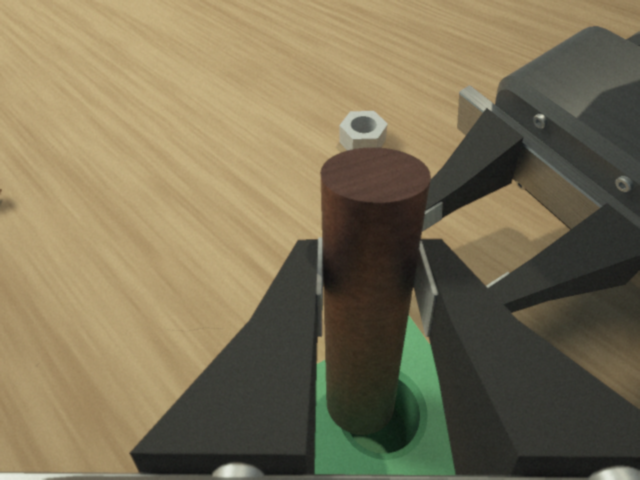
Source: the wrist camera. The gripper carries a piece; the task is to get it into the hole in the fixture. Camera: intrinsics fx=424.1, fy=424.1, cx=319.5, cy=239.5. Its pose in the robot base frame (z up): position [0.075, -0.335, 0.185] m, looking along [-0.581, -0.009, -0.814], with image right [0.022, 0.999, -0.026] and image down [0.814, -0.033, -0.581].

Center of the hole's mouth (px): [381, 409]
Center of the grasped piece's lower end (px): [360, 401]
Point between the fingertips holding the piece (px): [367, 257]
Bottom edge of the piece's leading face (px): [362, 434]
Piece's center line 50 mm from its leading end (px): [367, 286]
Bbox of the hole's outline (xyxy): [343, 371, 421, 452]
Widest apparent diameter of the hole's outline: 83 px
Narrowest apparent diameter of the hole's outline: 75 px
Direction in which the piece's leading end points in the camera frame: [0.02, 0.78, 0.62]
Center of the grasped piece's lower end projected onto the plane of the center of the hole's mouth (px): [359, 405]

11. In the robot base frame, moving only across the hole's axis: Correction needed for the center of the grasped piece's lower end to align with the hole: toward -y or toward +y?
+y

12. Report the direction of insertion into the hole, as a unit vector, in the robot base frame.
[0.00, 0.00, -1.00]

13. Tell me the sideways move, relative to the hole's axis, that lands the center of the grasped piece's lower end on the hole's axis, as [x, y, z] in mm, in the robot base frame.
[1.6, 7.0, 0.0]

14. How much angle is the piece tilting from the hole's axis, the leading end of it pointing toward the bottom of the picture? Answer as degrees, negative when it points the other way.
+16

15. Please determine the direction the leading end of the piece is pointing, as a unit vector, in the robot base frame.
[0.27, -0.01, -0.96]

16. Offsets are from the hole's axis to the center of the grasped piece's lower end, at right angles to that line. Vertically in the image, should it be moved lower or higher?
Lower

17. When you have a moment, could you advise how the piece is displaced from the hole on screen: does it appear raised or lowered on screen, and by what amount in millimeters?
Raised, 1.5 mm

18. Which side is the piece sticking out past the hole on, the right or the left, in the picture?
left

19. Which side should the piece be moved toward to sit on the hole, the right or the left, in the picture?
right
